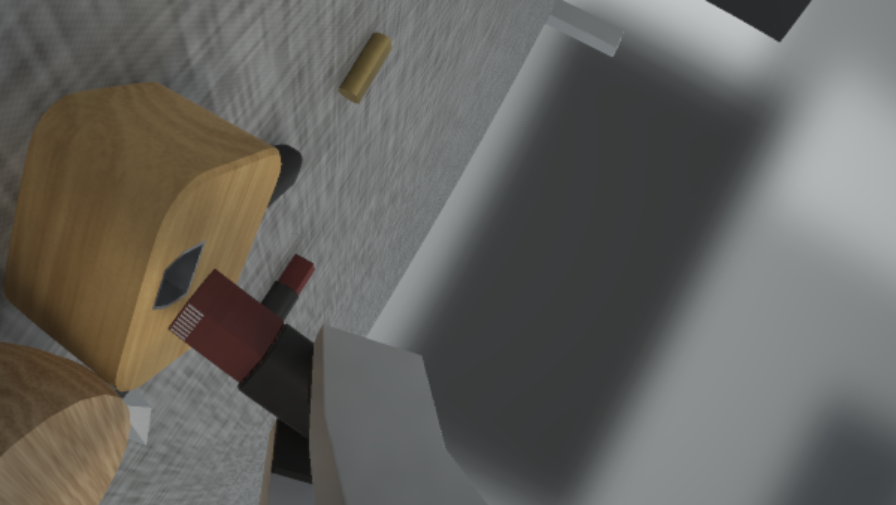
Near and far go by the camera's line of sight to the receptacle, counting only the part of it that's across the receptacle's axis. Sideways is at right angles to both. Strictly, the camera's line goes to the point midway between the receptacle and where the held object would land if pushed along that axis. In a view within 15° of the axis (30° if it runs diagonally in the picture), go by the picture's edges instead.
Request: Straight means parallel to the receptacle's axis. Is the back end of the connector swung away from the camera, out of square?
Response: Yes
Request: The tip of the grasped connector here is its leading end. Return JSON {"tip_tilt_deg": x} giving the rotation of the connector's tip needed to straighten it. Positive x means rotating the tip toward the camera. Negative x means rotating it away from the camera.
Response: {"tip_tilt_deg": -17.4}
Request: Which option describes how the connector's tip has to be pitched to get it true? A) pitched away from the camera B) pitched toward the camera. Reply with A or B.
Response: A
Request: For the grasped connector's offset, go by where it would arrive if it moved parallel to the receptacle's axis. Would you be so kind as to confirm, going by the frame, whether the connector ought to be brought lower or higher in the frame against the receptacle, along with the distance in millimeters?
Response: Higher, 2.5 mm
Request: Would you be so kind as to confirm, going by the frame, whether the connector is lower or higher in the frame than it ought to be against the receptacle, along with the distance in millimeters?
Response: Lower, 2.5 mm
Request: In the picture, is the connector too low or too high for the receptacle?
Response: It's too low in the picture.
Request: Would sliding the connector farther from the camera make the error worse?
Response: Yes
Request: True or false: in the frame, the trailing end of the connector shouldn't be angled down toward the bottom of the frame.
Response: True
